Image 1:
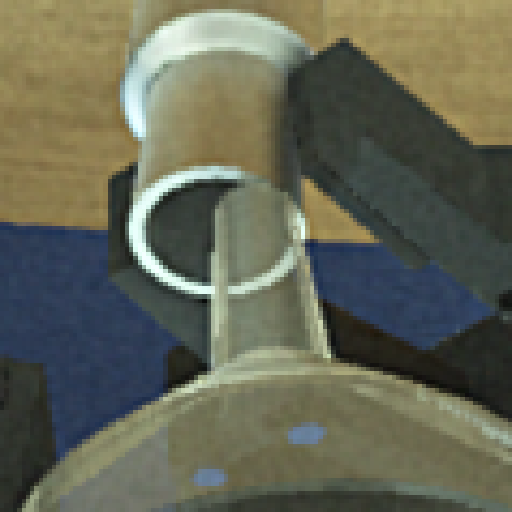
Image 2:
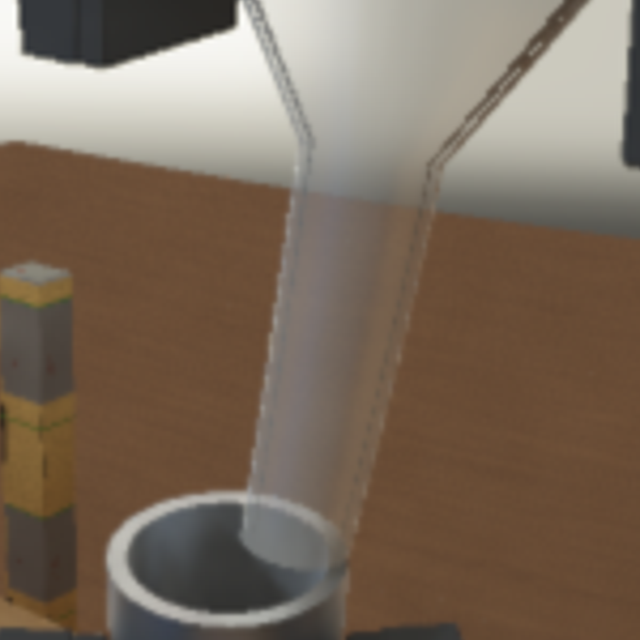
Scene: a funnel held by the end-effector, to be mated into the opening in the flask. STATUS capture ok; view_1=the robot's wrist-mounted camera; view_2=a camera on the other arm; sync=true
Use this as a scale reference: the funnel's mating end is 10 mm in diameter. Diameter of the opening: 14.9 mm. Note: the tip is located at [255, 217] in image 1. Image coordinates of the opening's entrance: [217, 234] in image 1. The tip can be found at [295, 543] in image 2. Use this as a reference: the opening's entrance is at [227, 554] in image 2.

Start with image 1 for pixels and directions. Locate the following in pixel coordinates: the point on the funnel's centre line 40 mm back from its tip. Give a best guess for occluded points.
[283, 472]
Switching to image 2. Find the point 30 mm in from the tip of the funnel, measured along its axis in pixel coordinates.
[371, 153]
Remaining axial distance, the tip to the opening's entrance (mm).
0.9 mm
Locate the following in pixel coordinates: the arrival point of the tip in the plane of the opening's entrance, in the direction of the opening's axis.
[295, 552]
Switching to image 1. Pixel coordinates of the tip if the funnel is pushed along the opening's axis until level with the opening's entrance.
[255, 211]
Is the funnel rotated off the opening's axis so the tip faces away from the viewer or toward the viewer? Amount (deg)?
Away, 10.1 degrees
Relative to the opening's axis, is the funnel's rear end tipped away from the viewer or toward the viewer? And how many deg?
Toward, 10.1 degrees
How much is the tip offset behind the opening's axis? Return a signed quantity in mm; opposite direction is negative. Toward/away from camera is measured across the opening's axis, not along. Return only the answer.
-3.2
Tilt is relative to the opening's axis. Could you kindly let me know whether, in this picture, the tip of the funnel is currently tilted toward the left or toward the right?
The tip is tilted toward the left.
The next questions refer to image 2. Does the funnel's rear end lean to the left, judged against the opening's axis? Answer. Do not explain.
No
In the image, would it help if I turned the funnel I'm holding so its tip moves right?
Yes
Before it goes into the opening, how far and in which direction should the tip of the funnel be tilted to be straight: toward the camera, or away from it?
6.3° away from the camera
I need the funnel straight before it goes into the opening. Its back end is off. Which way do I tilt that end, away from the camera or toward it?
Toward the camera.
